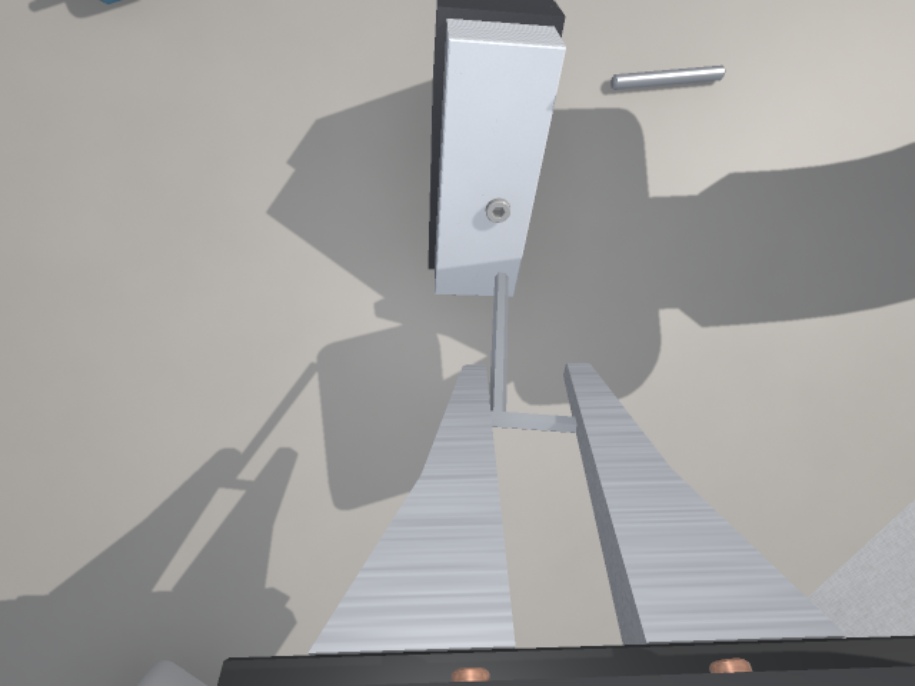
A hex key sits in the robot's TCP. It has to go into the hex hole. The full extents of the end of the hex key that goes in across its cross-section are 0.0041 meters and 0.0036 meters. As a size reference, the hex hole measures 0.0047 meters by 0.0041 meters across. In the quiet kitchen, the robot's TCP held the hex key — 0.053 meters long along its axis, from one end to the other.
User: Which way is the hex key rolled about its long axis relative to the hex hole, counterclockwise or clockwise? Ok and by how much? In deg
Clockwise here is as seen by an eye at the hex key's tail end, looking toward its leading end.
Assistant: Can't tell exactly from this view: probably between 3 degrees clockwise and 31 degrees counterclockwise. I'd look again from closer, or from another side.
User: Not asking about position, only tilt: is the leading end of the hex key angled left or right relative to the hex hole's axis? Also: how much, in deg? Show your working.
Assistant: Leading end at [501, 276]
50 mm back along its center line: [497, 416]
If it were straight, that would be at [522, 415]
The difference has a component of 25.1 px left
At about 4.33 px/mm, that's 25.1 / 4.33 = 5.8 mm
Its tail end leans asin(5.8 / 50) = 7° that way, so its leading end points right
Answer: right, 7 degrees
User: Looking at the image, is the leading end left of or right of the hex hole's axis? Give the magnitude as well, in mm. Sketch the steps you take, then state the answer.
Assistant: Leading end at [501, 276], hex hole at [498, 212]
Gap along the axis ≈ 40.9 mm
Pushed straight in, it lands at [490, 203]
Its miss has a component of 6.4 px left
Scale that way ≈ 2.79 px/mm
Offset = 6.4 / 2.79 = 2.3 mm
Answer: left, 2.3 mm
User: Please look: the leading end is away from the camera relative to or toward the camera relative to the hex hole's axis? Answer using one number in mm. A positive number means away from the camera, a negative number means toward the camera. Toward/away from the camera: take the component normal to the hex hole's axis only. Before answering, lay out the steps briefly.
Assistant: Leading end at [501, 276], hex hole at [498, 212]
Gap along the axis ≈ 40.9 mm
Pushed straight in, it lands at [490, 203]
Its miss has a component of 10.5 px toward the camera
Scale that way ≈ 2.42 px/mm
Offset = 10.5 / 2.42 = 4.3 mm
Answer: -4.3
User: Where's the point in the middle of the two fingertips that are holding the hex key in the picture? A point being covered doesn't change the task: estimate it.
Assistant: [525, 369]
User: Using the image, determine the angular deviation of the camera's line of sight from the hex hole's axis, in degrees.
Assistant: 33 degrees
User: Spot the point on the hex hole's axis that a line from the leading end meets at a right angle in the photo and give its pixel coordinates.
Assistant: [510, 286]
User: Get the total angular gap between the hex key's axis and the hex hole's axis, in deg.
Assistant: 7 degrees
